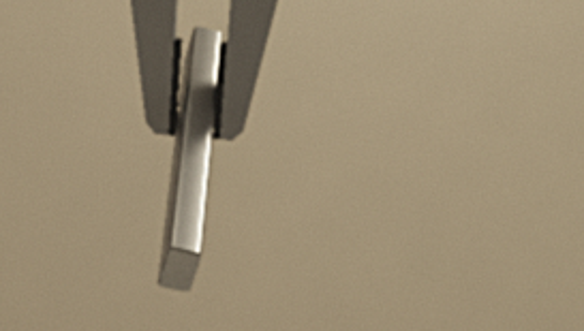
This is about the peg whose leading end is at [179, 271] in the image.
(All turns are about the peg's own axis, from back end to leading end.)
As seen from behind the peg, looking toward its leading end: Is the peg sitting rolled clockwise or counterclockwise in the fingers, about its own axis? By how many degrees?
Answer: counterclockwise, 10.9°
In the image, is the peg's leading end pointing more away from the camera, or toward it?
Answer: toward
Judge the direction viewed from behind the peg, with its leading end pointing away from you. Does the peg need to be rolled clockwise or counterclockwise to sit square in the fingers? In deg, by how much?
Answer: clockwise, 10.9°
